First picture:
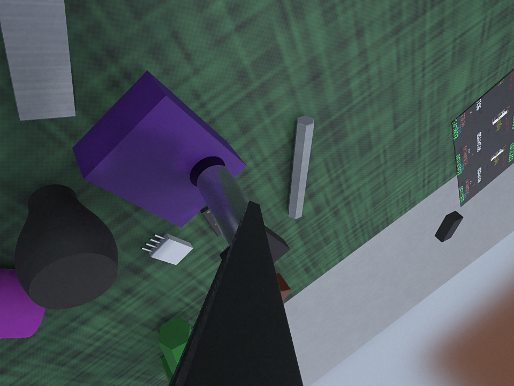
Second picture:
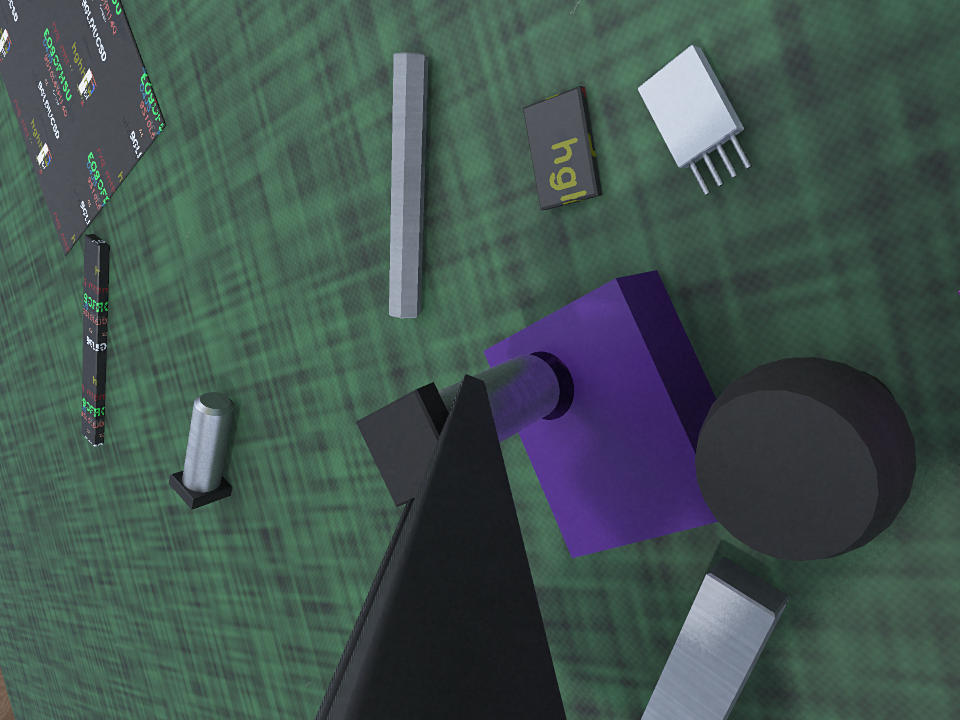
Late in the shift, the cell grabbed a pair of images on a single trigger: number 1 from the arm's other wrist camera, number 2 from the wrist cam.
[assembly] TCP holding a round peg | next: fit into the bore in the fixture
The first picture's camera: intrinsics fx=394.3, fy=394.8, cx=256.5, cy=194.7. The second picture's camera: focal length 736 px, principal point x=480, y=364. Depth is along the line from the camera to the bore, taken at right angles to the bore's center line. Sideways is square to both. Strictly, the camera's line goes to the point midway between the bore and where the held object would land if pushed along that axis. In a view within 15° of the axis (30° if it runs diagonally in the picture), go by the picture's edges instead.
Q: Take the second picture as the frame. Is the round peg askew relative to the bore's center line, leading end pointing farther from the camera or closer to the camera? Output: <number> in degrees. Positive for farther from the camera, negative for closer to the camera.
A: 3
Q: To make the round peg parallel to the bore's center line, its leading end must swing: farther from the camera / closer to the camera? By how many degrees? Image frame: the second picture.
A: 3° closer
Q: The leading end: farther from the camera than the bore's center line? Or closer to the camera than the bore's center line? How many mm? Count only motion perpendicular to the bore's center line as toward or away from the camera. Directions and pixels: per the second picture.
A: 0 mm
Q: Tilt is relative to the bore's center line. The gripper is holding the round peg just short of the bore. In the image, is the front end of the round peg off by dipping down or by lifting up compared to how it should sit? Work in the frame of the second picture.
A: up
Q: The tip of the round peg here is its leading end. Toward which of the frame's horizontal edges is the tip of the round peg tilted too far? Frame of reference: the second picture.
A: Toward the top edge
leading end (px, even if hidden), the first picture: x=212, y=177
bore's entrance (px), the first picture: x=207, y=172
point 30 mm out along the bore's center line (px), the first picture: x=238, y=216
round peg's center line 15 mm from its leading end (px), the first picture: x=224, y=198
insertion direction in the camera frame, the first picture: [-0.49, -0.63, 0.60]
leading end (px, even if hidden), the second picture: x=534, y=384
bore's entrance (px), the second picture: x=544, y=385
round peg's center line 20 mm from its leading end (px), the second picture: x=489, y=407
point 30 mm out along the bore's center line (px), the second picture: x=466, y=414
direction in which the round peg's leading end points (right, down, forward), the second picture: [0.57, -0.24, 0.79]
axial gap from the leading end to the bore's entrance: 3 mm
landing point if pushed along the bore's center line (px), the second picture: x=541, y=381
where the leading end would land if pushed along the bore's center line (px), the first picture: x=209, y=172
